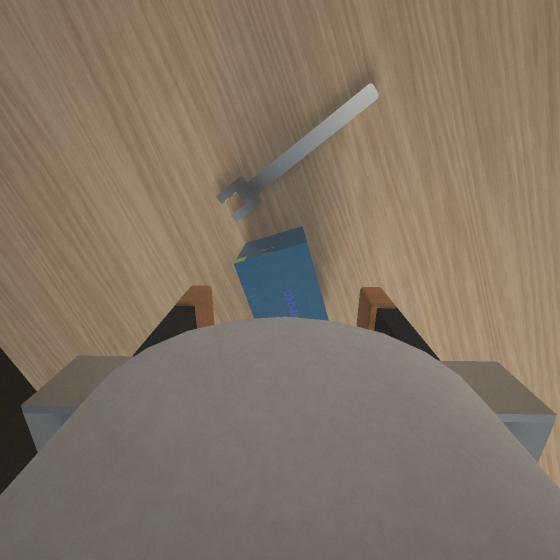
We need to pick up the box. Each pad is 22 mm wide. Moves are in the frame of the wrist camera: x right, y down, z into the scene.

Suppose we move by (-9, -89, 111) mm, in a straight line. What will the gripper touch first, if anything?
Nothing

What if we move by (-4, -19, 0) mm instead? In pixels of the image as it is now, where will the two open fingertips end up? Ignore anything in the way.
(205, 269) and (348, 271)

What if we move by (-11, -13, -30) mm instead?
(164, 283) and (349, 285)
